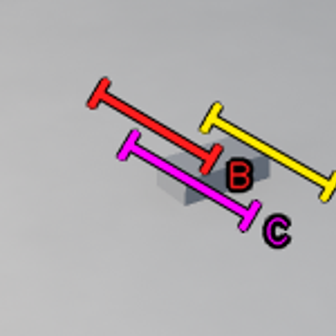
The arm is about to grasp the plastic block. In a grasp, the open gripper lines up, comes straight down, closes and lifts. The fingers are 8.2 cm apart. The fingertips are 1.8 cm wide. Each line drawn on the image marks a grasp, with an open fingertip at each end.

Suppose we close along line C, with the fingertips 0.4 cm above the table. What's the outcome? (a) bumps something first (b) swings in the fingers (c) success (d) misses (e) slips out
c
